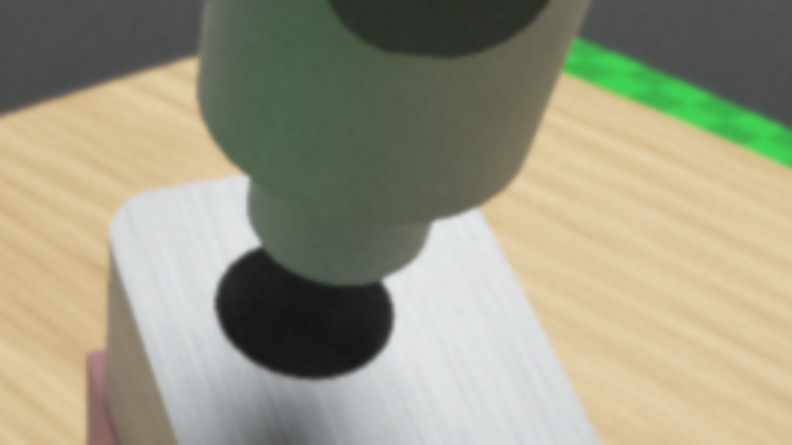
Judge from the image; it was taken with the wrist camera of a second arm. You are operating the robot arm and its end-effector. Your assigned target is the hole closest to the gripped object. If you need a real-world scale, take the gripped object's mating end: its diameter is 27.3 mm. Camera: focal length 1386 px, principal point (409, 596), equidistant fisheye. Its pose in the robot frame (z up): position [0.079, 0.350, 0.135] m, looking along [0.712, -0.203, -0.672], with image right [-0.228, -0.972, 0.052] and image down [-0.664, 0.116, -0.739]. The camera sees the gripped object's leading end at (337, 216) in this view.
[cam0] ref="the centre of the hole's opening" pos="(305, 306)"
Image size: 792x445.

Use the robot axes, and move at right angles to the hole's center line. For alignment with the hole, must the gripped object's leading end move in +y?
Yes
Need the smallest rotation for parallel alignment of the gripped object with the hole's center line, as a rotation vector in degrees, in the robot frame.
[0, 2, 0]
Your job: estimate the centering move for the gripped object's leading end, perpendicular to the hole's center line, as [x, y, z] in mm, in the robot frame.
[1.4, 1.4, 0.6]
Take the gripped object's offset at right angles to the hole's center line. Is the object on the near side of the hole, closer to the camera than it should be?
Yes
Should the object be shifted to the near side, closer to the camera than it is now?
No
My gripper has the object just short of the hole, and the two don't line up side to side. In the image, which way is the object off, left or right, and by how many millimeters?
Right, 2 mm
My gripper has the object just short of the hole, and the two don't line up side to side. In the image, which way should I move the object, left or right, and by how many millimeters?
Left, 2 mm
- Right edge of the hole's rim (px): (391, 325)
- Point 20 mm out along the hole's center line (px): (323, 222)
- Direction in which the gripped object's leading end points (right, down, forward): [-0.20, 0.43, 0.88]
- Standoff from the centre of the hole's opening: 23 mm
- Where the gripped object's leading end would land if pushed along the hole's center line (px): (315, 313)
